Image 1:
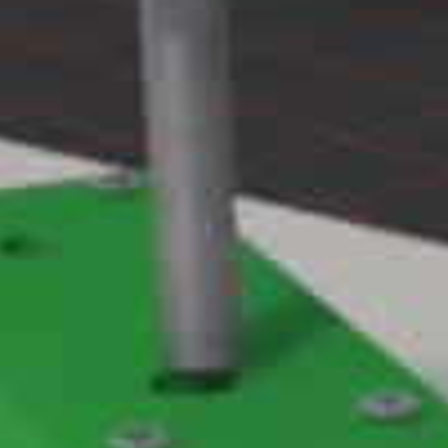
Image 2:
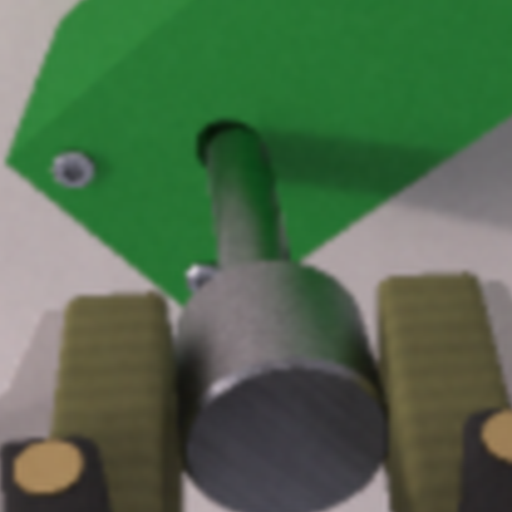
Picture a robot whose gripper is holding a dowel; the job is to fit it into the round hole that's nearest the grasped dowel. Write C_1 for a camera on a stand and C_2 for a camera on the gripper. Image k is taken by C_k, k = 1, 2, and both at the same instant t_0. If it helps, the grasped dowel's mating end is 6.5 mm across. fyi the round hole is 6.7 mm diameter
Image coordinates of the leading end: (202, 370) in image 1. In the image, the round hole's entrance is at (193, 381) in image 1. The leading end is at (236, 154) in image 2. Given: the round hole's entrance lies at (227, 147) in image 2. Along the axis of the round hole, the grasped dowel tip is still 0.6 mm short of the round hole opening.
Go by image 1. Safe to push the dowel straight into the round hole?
Not yet. Tilt the dowel's tail end 10° toward the camera, pivoting on its leading end. Shift the dowel 0.7 mm left and 0.7 mm toward the camera. Then slide it straight in.

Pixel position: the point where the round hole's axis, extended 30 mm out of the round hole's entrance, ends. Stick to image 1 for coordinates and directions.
(185, 8)

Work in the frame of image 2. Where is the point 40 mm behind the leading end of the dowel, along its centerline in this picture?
(278, 395)

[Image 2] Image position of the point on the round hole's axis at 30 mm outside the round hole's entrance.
(204, 340)

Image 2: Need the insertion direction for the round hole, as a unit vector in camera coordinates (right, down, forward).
[-0.01, -0.67, 0.74]

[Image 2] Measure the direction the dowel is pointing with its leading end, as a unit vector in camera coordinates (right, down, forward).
[-0.16, -0.60, 0.79]

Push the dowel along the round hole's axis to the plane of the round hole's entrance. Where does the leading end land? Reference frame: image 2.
(237, 150)

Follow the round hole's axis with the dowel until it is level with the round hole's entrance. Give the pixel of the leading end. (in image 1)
(202, 377)
